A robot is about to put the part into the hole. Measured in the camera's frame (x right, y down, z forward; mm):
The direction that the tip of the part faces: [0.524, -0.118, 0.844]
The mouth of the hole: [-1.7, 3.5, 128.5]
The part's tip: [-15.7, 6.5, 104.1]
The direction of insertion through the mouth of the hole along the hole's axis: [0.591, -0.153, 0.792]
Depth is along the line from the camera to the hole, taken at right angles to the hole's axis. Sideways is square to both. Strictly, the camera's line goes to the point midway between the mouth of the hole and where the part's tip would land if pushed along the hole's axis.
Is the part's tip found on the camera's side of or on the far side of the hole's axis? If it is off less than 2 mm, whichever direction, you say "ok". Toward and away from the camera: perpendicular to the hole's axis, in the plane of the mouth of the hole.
camera's side

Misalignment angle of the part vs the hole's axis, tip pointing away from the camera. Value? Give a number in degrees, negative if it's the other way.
5

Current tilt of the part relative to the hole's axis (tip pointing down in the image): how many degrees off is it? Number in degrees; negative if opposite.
1
